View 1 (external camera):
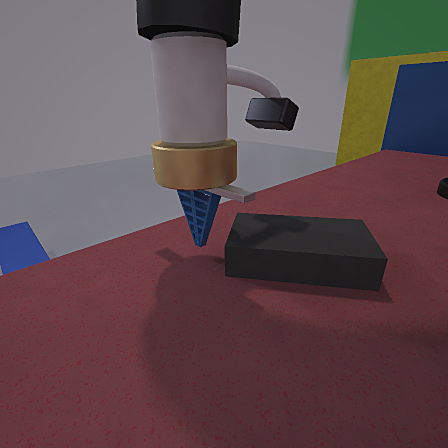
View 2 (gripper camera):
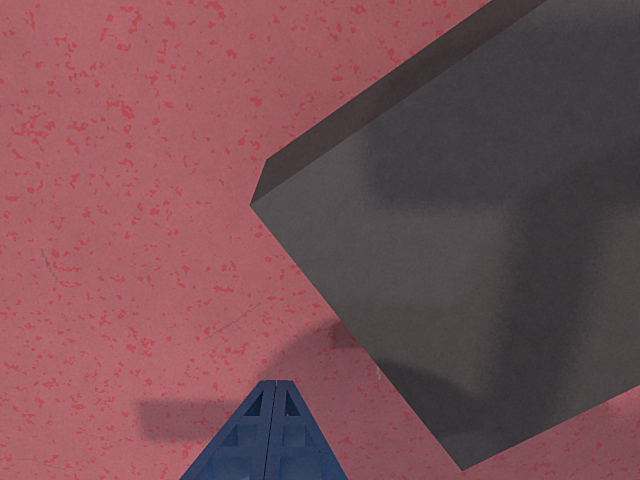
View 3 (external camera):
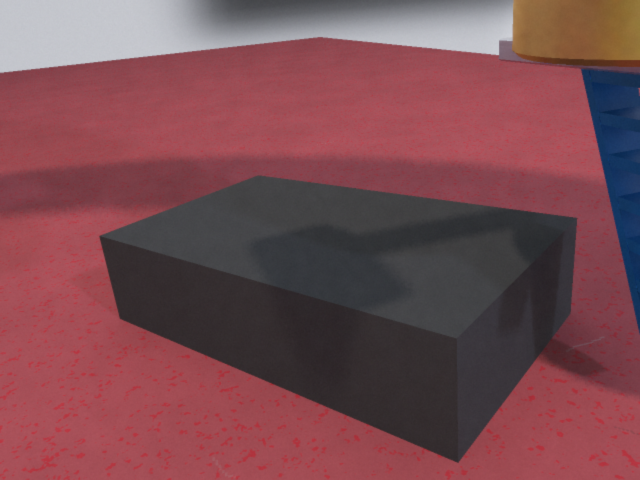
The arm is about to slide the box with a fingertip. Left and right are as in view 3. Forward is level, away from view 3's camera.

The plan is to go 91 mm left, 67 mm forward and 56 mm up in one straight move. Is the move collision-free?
No.
